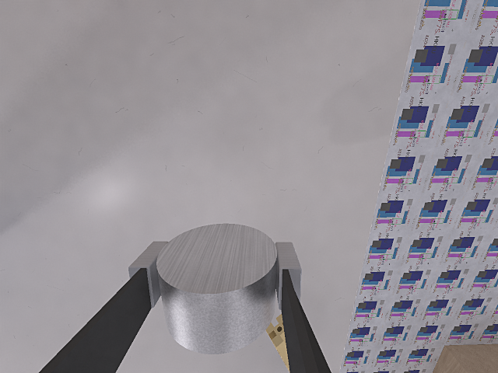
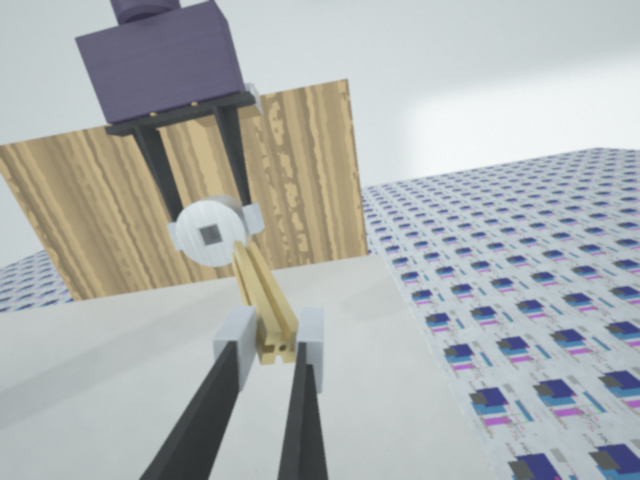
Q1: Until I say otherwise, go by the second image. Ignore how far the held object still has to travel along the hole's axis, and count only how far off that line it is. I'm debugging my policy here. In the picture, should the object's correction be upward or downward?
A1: Upward
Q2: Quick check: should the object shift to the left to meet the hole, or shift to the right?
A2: It should shift to the left.
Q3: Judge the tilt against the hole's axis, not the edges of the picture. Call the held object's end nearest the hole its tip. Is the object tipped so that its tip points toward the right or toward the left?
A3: Its tip points toward the left.
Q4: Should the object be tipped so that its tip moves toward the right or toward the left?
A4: Its tip should move toward the right.
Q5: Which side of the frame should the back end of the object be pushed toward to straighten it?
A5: Left
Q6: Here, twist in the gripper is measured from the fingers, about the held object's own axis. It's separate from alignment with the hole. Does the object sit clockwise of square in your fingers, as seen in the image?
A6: Yes
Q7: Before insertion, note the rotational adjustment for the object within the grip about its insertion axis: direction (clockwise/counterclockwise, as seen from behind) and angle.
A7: Counterclockwise, 13.8°
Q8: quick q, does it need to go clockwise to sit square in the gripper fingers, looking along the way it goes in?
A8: no
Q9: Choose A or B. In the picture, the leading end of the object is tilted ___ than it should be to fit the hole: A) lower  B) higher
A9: B
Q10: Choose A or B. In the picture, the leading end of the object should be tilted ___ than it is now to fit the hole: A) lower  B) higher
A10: A
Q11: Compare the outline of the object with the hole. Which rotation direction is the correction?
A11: Counterclockwise
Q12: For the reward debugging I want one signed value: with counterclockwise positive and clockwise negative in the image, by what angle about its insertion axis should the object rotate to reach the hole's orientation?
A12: 28.1°
